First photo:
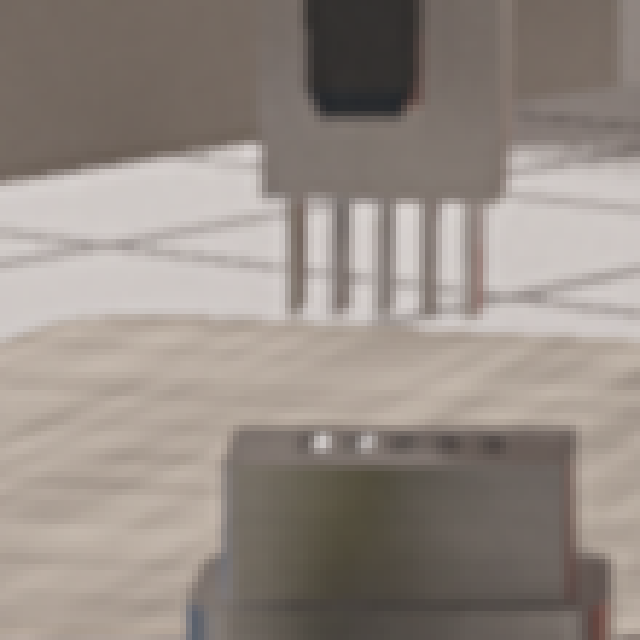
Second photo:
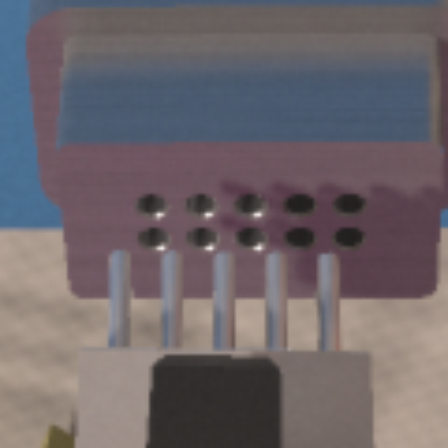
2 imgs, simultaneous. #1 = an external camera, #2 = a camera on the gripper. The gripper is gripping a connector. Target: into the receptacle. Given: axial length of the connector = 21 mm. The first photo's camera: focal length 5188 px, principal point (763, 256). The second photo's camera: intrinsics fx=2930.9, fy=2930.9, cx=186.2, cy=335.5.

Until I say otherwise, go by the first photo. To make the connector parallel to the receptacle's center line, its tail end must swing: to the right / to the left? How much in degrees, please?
1° left
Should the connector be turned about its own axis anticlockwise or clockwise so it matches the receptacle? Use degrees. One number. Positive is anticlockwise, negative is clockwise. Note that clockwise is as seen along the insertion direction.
3
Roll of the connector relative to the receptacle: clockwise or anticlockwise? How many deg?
3° clockwise
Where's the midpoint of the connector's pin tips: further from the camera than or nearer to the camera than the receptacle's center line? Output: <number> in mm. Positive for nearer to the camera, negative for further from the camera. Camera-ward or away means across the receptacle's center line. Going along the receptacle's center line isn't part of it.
-4
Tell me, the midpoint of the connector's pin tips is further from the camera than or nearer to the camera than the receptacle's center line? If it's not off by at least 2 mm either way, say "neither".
further
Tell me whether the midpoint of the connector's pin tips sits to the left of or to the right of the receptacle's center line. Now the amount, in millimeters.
1 mm left
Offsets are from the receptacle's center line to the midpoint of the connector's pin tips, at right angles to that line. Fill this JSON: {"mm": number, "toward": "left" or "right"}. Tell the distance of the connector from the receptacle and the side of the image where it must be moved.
{"mm": 1, "toward": "right"}
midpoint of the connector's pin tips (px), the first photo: (384, 312)
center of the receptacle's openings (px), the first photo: (402, 443)
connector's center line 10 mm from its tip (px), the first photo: (385, 138)
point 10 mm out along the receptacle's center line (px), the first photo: (400, 268)
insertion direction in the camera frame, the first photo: [0.00, 0.99, 0.16]
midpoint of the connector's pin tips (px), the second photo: (224, 274)
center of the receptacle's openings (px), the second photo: (250, 222)
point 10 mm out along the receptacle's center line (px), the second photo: (248, 371)
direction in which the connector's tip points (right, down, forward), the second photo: [0.01, -0.79, 0.62]
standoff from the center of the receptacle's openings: 7 mm
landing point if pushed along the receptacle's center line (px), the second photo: (226, 172)
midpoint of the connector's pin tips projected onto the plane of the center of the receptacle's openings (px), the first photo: (385, 431)
